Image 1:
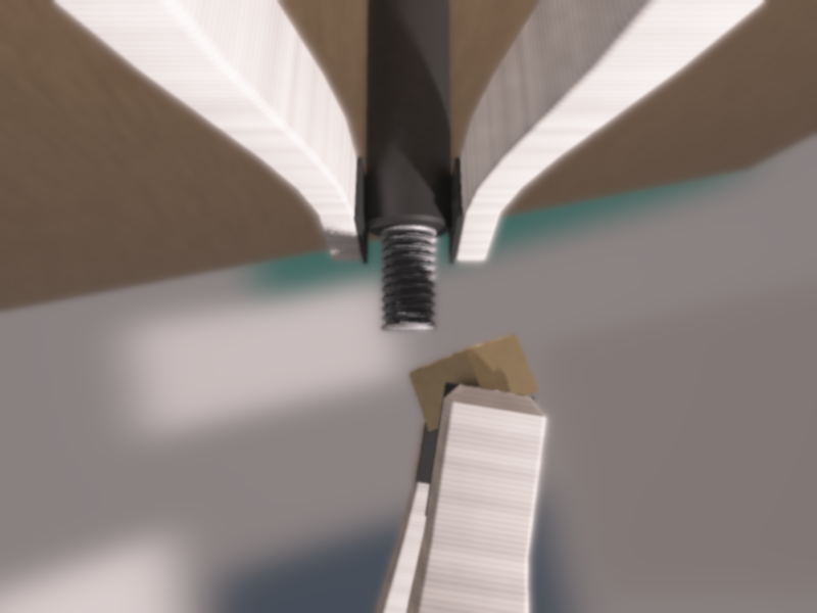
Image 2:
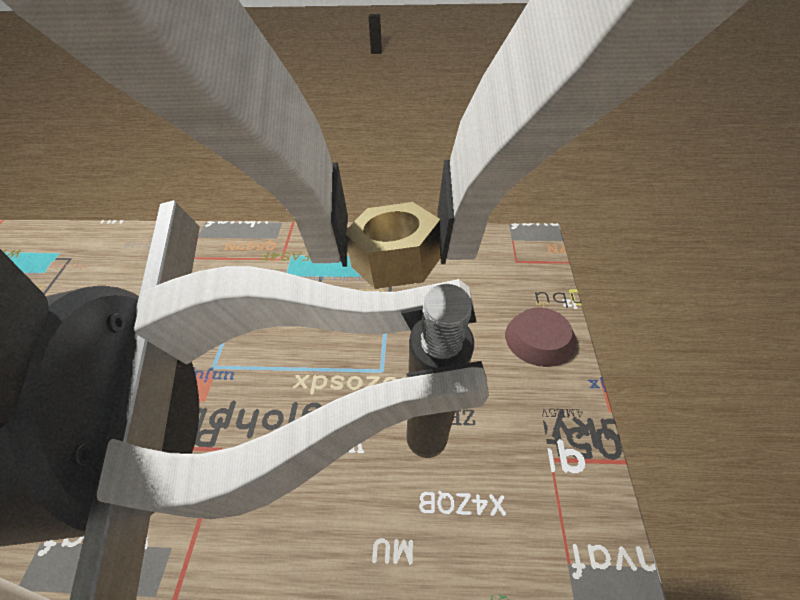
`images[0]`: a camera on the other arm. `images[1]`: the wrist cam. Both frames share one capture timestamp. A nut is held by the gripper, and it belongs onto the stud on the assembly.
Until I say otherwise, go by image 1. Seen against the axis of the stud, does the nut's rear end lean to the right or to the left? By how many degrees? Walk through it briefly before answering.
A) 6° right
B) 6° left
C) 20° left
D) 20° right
Leading end at [459, 356]
10 mm back along its center line: [484, 420]
If it were straight, that would be at [460, 424]
The difference has a component of 23.6 px to the right
At about 6.9 px/mm, that's 23.6 / 6.9 = 3.4 mm
Its rear end leans asin(3.4 / 10) = 20° that way, so its leading end points to the left
Answer: D

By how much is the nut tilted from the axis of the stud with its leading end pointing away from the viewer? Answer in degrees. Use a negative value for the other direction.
5

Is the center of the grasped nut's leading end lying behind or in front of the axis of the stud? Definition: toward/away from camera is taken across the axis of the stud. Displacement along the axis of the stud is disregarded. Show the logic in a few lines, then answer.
Image 1: leading end at [459, 356], stud at [408, 330]
Image 2: leading end at [397, 262], stud at [447, 302]
Let g be the gap along the axis, d the offset away from image 1's camera, and s the offset to the right in image 1
s ≈ 8.0 mm
In image 1 it looks 3.8 mm out along the axis: 1.0 g + 0.07 d = 3.8
In image 2 it looks -11.2 mm across the axis (right is positive): 0.95 d - 0.3 s = -11.2
Solving: g = 4.4 mm, d = -9.3 mm
Answer: In front
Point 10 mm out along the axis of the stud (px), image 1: [408, 390]
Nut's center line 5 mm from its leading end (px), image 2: [393, 241]
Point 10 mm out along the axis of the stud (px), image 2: [452, 275]
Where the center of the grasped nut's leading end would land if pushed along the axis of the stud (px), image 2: [397, 274]
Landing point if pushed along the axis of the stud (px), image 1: [459, 326]
